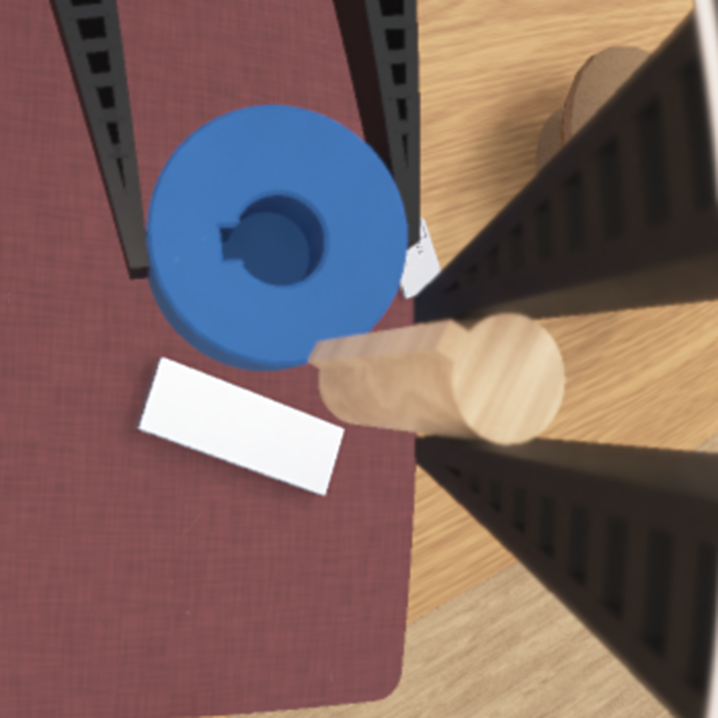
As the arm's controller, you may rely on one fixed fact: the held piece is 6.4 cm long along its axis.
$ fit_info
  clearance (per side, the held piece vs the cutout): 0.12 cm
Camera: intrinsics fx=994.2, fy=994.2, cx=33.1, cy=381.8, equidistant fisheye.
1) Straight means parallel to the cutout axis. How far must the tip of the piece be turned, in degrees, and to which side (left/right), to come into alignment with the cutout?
4 degrees, right
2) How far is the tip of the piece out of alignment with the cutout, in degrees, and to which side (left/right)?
4 degrees, left
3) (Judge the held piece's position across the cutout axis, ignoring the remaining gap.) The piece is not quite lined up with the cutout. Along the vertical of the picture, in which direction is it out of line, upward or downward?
Downward
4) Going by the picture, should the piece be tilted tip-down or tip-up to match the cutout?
tip-down
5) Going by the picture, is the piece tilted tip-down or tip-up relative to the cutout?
tip-up
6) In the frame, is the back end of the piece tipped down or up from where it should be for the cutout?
down
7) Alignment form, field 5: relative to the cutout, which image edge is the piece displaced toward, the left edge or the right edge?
Right edge
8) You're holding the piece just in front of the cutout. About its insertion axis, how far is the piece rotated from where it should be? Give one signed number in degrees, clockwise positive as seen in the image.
+34°
